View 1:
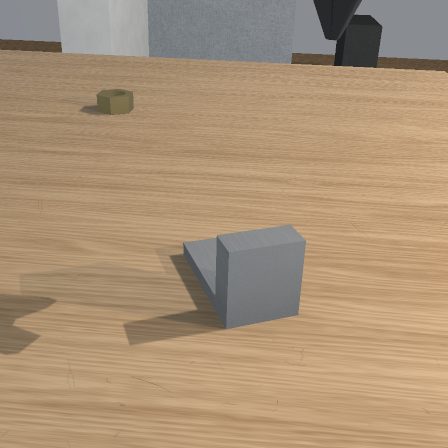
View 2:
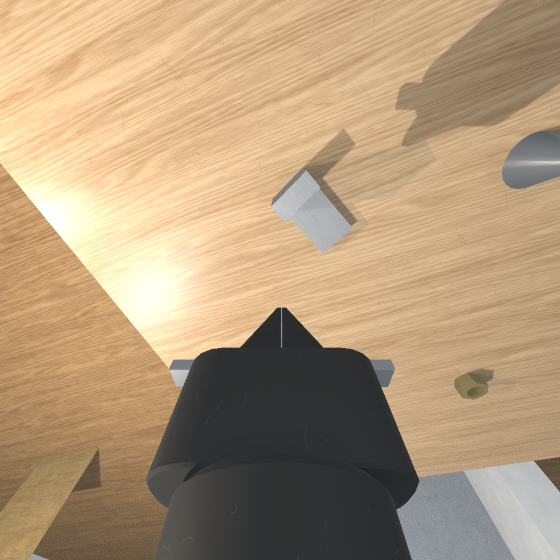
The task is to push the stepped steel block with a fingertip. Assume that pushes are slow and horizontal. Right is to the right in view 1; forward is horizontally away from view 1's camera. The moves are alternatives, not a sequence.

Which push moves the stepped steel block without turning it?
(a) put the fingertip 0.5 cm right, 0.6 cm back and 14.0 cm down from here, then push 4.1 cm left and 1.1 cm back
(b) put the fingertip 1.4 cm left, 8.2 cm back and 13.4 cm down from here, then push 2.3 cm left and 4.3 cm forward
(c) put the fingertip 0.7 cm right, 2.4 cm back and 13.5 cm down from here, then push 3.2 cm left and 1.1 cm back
(b)

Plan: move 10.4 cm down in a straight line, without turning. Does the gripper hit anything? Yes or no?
No

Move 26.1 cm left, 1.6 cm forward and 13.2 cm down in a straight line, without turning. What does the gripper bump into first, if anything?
The solid steel cone

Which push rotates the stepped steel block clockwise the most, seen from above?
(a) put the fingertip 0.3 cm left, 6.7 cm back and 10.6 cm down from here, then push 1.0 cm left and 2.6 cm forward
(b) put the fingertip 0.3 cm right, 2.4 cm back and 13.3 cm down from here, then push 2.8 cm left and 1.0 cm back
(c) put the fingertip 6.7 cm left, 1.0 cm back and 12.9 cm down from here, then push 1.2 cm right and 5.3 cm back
(b)

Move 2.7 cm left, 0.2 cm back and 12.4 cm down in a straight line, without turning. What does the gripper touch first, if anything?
Nothing

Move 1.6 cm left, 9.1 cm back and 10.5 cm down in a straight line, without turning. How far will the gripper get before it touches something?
All the way
